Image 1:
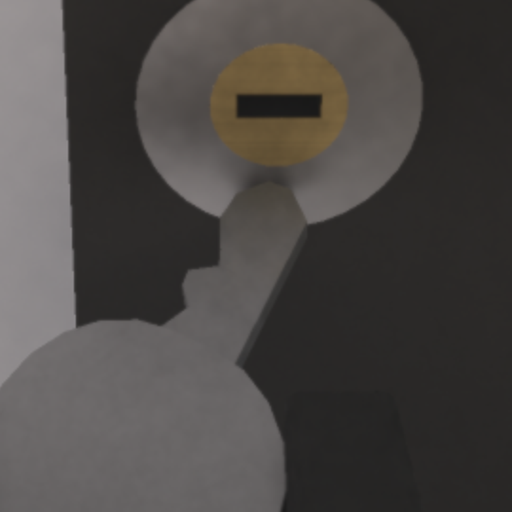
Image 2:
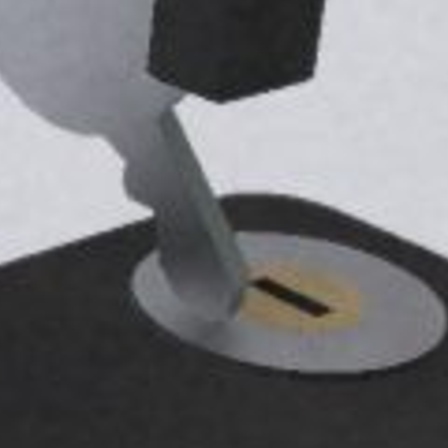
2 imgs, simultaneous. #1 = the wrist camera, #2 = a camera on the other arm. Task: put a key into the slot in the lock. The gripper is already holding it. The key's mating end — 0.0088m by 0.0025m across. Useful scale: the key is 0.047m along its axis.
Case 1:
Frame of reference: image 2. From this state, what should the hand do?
Tilt the key's rear end 32° right and 6° closer to the camera, pivoting on its tip. Move the key 0.006 m right and 0.008 m farther from the camera. Then guide it straight in.
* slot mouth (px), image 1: (278, 106)
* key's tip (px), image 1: (280, 193)
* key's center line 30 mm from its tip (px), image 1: (138, 451)
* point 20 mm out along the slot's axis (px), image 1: (300, 227)
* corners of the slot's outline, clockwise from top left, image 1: (236, 93), (322, 93), (321, 117), (236, 118)
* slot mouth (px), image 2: (290, 297)
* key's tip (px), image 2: (225, 314)
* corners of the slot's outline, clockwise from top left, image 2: (245, 283), (264, 276), (336, 310), (317, 318)
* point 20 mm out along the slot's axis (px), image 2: (318, 104)
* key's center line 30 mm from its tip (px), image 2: (87, 25)
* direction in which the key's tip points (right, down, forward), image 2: [0.41, 0.90, 0.17]
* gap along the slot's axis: 0.001 m
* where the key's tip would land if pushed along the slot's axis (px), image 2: (224, 325)
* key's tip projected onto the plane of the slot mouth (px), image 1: (279, 187)
